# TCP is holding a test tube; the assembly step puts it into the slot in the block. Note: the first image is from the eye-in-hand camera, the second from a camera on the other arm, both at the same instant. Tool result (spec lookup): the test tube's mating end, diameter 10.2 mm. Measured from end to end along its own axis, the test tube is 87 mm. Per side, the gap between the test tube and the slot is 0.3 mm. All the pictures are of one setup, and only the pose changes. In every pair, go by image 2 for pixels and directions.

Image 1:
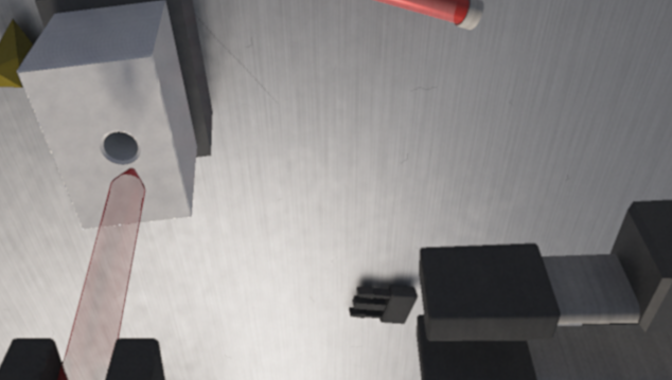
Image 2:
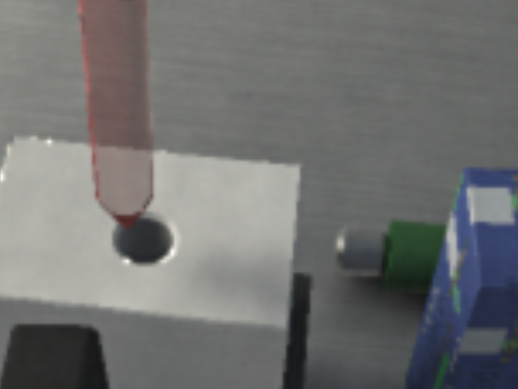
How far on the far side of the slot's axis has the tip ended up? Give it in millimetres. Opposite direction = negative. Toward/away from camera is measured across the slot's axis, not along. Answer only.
-3.7
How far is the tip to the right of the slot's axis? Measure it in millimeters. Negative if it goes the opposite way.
-3.3
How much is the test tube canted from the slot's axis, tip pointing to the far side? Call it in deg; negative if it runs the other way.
0
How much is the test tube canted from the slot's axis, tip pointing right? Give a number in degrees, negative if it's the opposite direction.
0
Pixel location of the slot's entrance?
(145, 238)

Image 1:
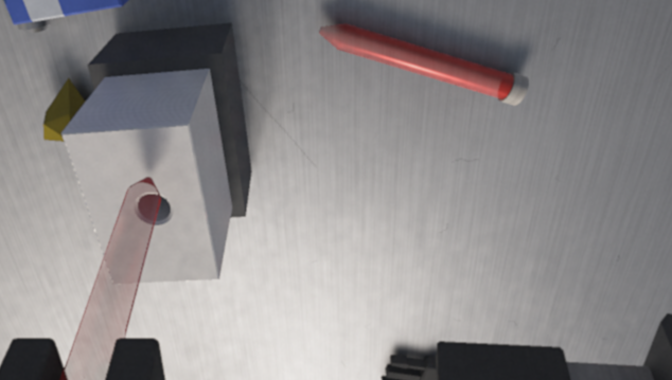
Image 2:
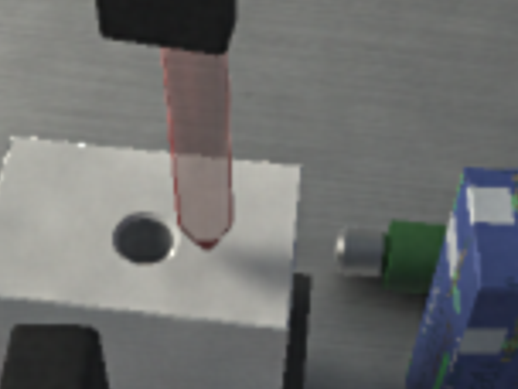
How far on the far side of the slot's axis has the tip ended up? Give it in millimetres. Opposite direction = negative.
-3.2
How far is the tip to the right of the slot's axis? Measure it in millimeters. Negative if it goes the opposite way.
11.6
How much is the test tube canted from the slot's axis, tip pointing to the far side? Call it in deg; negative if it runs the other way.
2
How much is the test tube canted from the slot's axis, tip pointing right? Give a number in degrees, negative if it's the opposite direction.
3
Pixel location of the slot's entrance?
(145, 238)

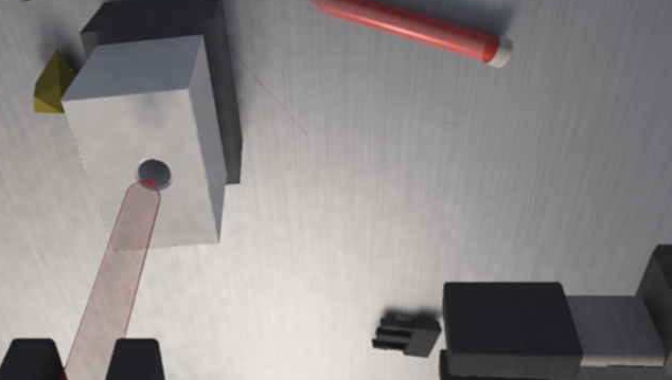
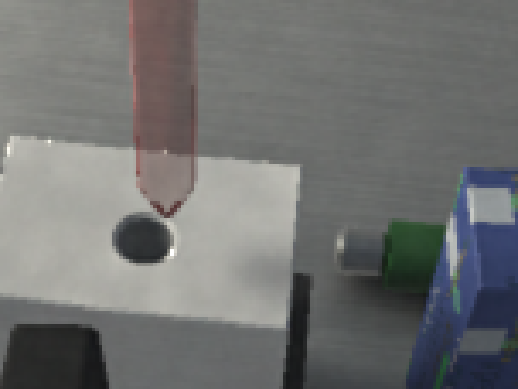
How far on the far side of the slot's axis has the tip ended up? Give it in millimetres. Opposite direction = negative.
-1.7
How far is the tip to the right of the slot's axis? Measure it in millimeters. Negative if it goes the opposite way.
4.2
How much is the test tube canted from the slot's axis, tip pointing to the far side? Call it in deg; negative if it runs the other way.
0
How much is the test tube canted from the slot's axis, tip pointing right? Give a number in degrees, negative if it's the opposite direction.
0
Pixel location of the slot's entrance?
(145, 238)
